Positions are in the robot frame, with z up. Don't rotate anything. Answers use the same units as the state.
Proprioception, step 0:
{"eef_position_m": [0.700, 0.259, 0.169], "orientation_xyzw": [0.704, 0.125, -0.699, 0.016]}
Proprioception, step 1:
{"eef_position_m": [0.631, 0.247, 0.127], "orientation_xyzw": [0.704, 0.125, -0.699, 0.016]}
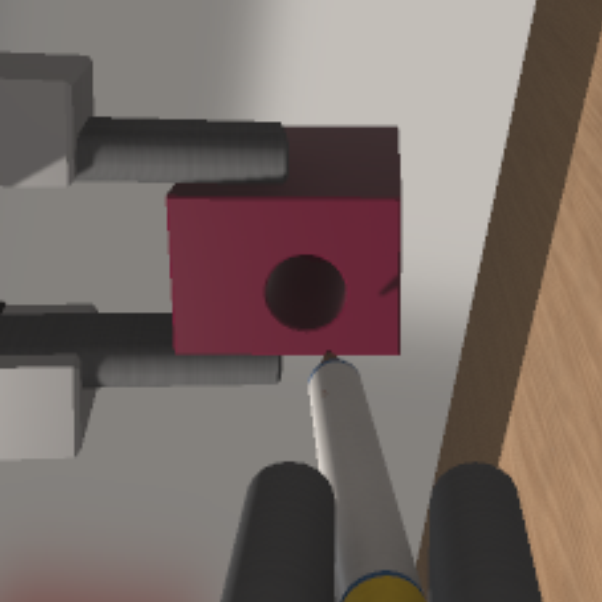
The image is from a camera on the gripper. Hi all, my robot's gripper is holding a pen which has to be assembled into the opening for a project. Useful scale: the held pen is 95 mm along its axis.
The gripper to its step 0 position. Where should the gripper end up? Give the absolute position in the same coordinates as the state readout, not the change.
[0.700, 0.259, 0.169]
